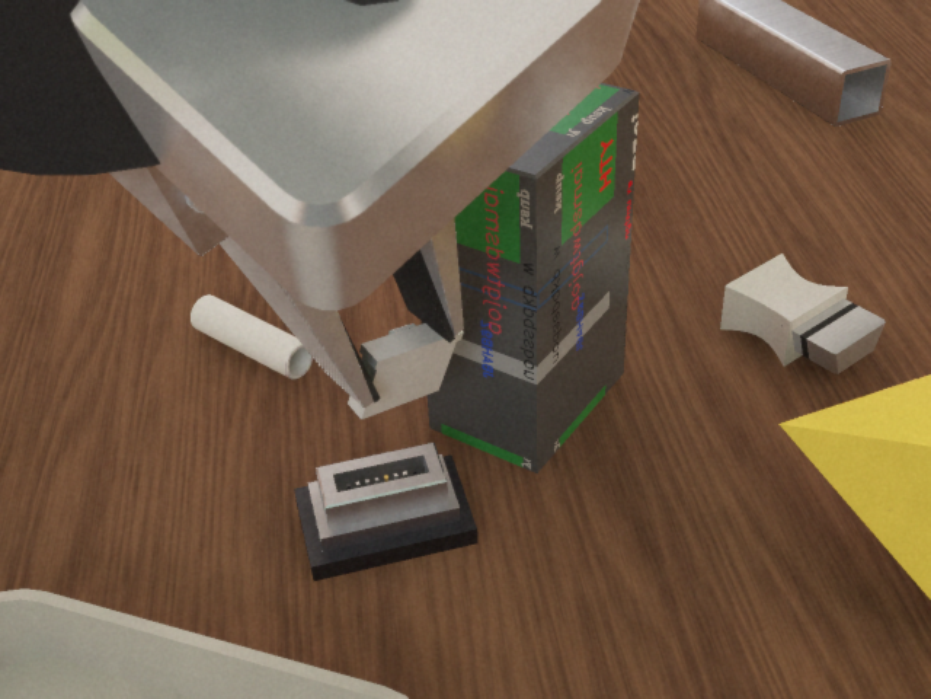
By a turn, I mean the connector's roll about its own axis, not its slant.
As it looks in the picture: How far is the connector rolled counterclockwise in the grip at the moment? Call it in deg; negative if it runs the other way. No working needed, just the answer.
-4
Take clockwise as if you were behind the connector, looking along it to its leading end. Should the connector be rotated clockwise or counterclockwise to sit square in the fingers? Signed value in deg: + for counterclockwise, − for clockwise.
4
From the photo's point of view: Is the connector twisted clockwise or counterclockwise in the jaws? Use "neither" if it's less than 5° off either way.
neither
